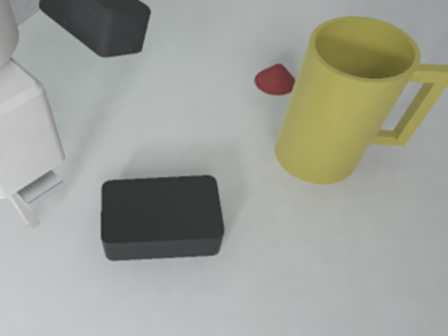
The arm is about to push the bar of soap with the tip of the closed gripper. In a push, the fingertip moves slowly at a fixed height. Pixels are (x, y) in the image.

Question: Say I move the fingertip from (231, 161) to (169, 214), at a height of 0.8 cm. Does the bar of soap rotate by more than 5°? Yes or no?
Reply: Yes
